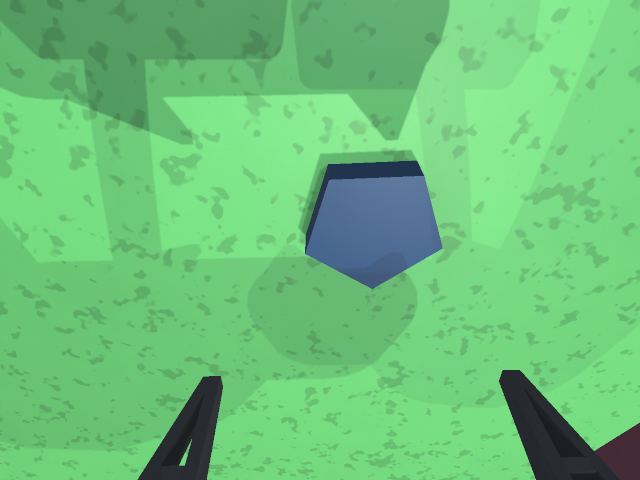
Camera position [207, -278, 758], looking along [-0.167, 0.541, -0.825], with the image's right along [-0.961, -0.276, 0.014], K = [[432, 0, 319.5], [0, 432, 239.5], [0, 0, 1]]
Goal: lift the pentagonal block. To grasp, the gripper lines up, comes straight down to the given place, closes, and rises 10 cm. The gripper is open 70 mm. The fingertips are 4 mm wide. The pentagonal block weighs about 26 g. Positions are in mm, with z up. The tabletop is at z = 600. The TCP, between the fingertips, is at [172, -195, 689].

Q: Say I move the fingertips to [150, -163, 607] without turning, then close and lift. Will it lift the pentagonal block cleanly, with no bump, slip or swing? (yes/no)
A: no

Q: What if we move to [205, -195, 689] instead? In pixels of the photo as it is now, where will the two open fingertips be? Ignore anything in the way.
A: [80, 358] and [374, 352]

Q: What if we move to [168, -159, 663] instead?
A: [228, 385] and [430, 381]

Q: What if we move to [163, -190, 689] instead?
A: [252, 398] and [520, 392]

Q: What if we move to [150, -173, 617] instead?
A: [294, 279] and [459, 276]

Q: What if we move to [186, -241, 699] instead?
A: [166, 248] and [579, 239]
